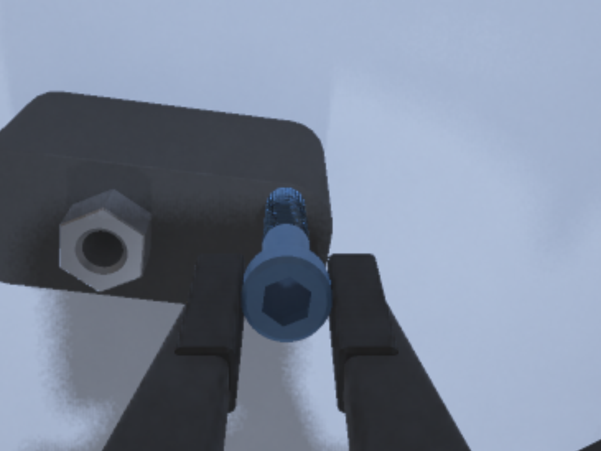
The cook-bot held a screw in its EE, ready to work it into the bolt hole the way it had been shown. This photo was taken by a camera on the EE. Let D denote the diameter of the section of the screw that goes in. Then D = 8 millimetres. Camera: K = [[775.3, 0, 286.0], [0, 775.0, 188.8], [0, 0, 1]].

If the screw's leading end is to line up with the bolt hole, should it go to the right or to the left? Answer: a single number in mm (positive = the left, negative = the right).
35.0
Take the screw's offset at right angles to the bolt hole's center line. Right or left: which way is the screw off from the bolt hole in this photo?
It's off to the right.
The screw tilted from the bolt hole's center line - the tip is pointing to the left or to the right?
Right
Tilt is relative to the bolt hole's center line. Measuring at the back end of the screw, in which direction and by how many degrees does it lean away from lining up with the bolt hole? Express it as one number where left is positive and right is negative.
+2.7°
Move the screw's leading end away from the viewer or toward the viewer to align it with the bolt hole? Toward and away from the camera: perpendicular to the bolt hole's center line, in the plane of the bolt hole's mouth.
Away
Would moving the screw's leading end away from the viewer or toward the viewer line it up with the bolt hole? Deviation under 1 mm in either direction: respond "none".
Away
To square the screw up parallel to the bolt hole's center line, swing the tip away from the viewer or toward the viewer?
Toward
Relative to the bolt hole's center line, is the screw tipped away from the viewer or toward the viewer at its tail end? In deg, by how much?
10.6° toward
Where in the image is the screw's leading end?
(285, 205)
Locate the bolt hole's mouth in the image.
(101, 251)
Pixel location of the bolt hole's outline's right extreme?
(121, 256)
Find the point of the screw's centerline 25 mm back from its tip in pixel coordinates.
(285, 240)
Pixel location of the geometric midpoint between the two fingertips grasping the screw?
(286, 280)
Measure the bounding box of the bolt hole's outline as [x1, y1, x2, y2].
[80, 233, 122, 269]
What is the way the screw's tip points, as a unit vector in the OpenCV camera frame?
[0.00, -0.22, 0.98]
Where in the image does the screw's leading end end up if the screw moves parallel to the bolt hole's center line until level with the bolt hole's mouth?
(285, 185)
